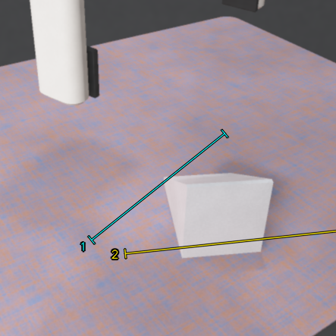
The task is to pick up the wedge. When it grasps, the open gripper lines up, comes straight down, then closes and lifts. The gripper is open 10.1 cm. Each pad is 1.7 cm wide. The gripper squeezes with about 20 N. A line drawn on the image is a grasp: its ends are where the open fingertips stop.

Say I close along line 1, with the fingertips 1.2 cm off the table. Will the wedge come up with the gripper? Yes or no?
No
